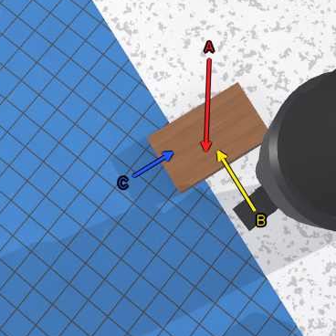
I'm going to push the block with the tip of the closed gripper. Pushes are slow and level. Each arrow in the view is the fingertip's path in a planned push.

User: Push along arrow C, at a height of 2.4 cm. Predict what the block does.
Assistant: It slides along with almost no turn.
